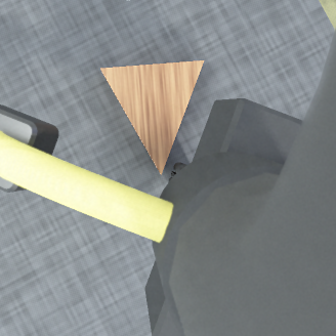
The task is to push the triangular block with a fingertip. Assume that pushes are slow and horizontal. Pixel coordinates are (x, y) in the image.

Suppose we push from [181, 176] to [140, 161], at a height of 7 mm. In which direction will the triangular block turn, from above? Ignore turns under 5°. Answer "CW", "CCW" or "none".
CW
